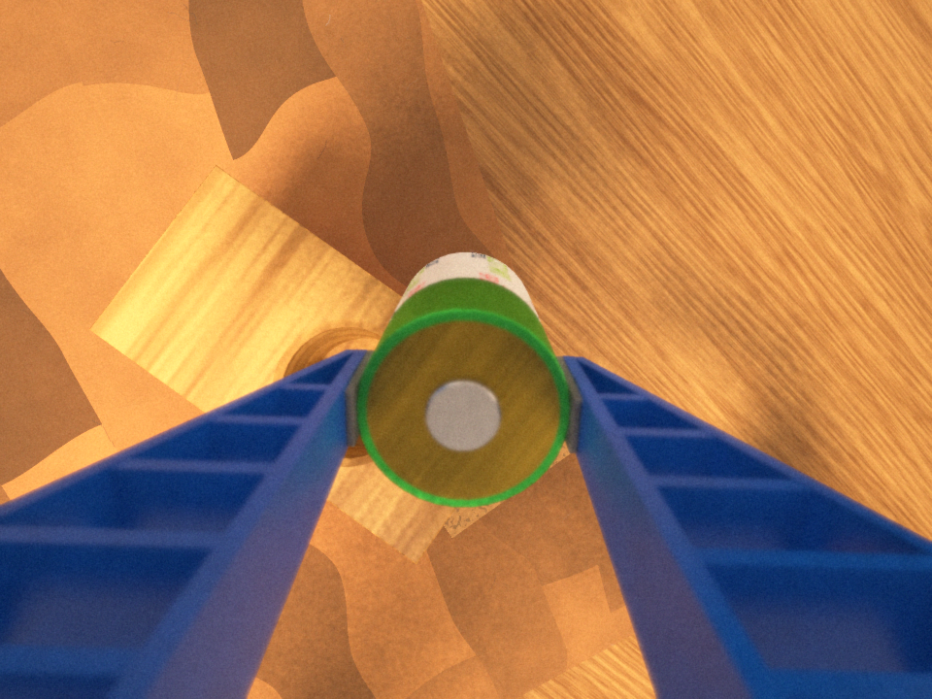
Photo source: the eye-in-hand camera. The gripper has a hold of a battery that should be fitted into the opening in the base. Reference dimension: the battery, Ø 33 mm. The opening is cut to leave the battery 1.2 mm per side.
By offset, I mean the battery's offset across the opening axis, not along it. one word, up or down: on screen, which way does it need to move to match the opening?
down

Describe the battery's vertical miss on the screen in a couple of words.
Too far up

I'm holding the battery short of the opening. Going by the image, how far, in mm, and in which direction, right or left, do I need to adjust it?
32 mm, left

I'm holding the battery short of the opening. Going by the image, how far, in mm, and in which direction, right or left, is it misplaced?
32 mm, right

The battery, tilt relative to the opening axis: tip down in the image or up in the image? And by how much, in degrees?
Up, 21°

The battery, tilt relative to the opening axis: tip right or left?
Right

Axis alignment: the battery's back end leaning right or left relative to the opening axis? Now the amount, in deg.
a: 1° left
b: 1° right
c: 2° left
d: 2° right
c
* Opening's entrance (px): [345, 392]
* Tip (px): [466, 318]
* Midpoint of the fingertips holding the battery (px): [464, 376]
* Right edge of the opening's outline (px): [412, 392]
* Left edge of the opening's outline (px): [279, 392]
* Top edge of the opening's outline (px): [346, 326]
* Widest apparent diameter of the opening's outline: 134 px
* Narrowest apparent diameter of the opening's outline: 131 px
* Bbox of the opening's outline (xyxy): [279, 326, 412, 459]
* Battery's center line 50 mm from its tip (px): [463, 389]
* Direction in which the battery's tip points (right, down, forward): [0.01, -0.29, 0.96]
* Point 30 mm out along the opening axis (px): [322, 392]
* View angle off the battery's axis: 14°

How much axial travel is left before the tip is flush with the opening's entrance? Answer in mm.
Unclear when looking along the axis: about 2 to 20 mm. A side view would help.
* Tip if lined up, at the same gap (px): [338, 392]
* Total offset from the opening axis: 37 mm
